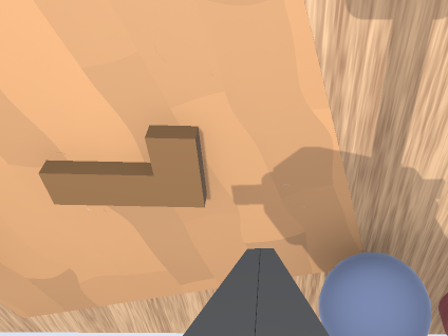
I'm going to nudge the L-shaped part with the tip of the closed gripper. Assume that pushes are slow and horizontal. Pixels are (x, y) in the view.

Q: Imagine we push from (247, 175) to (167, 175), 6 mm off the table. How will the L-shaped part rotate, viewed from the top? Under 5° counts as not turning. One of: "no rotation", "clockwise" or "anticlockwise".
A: no rotation
